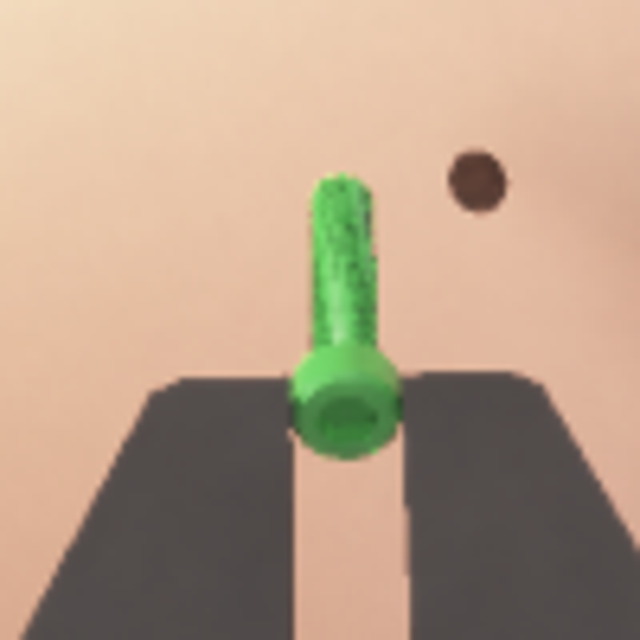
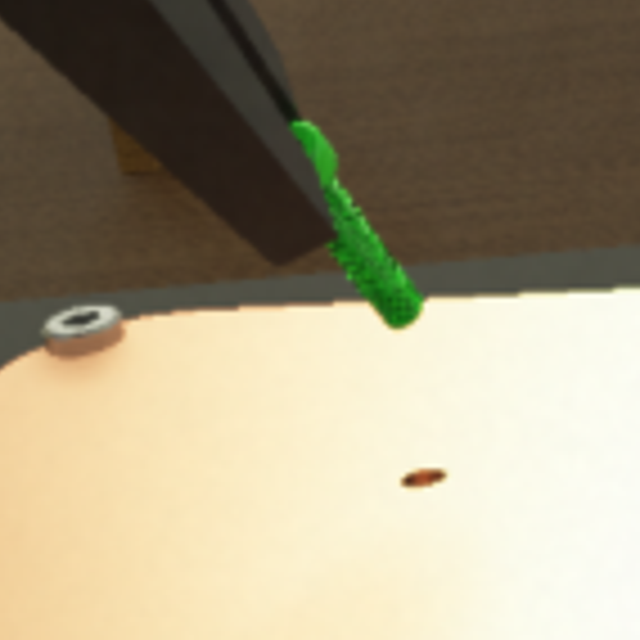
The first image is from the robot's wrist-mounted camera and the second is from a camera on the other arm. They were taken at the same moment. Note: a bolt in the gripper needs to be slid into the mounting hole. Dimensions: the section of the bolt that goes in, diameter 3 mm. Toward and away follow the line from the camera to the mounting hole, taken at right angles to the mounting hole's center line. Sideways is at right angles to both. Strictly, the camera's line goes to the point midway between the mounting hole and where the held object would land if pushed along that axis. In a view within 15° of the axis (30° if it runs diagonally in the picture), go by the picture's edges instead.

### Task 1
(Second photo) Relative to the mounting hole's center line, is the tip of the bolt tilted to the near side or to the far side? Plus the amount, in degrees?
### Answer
29 degrees to the far side
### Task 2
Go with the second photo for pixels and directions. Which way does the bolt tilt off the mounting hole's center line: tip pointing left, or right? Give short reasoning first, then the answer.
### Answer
Tip at [404, 312]
10 mm back along its center line: [336, 220]
If it were straight, that would be at [375, 164]
The difference has a component of 48.5 px left
At about 16.17 px/mm, that's 48.5 / 16.17 = 3.0 mm
Its tail end leans asin(3.0 / 10) = 17° that way, so its tip points right
Answer: Right
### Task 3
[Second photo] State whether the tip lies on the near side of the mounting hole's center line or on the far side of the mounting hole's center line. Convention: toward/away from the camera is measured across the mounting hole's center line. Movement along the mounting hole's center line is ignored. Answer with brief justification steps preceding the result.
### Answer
The second photo: tip at [404, 312], mounting hole at [423, 478]
The first photo: tip at [341, 199], mounting hole at [477, 181]
Let g be the gap along the axis, d the offset away from the second photo's camera, and s the offset to the right in the second photo
s ≈ 0.8 mm
In the second photo it looks 10.5 mm out along the axis: 0.92 g + 0.38 d = 10.5
In the first photo it looks 6.0 mm out along the axis: 0.45 g + 0.76 d - 0.47 s = 6.0
Solving: g = 10.5 mm, d = 2.2 mm
Answer: Far side
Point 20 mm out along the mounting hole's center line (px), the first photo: [286, 268]
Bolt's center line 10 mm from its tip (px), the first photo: [344, 321]
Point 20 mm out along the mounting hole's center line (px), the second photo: [366, 184]
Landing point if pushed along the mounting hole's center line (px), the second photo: [433, 463]
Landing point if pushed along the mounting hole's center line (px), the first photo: [438, 158]
